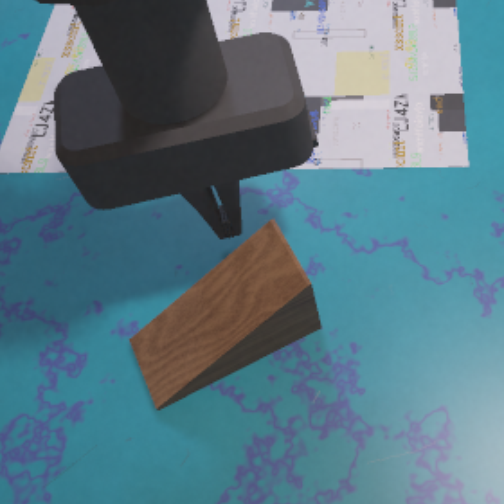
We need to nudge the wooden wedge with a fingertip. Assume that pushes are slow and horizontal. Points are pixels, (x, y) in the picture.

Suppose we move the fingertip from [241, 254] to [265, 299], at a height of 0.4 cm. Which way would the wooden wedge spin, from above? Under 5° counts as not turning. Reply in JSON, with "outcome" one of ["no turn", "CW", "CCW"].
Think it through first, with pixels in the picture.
In the picture, it goes mostly down.
The center of mass is at [243, 309]. Projected to the push's height, it's at [248, 319].
The push's line passes right of the center of mass.
Pushing down, right of the center of mass, turns it clockwise.
Answer: {"outcome": "CW"}
